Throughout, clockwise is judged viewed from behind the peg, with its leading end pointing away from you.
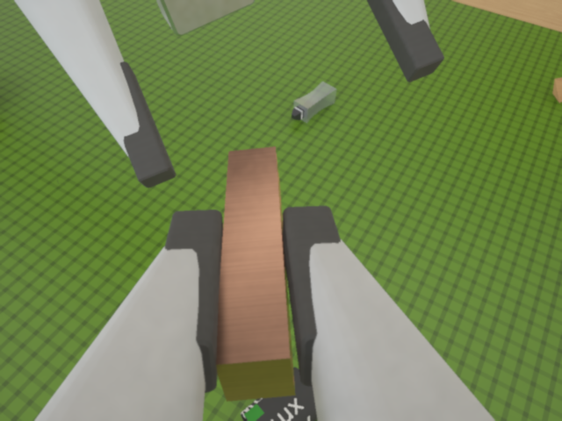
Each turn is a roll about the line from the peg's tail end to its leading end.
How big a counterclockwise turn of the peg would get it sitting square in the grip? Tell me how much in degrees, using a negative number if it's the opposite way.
-6

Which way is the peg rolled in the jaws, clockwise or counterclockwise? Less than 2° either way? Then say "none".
Counterclockwise
